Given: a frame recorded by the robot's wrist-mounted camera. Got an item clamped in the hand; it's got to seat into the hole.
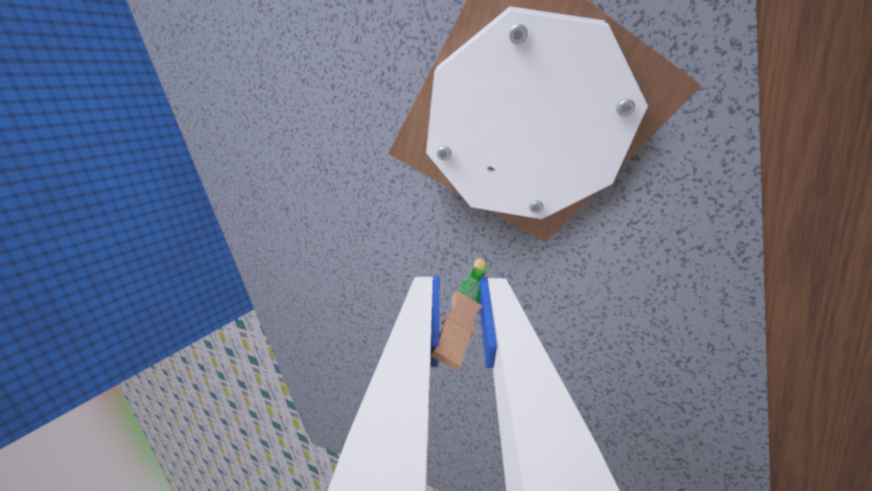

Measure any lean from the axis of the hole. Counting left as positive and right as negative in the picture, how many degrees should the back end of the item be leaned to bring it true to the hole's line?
-9°
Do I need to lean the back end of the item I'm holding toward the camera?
No.
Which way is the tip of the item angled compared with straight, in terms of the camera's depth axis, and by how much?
Away from the camera, 5°
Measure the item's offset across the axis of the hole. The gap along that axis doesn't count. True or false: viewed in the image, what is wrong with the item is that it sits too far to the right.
False
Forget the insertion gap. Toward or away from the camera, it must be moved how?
Toward the camera
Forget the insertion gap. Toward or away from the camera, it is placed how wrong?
Too far away from the camera
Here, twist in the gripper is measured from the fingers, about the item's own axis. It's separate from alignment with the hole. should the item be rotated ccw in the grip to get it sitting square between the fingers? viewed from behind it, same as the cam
yes
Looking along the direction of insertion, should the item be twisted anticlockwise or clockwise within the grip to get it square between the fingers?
anticlockwise
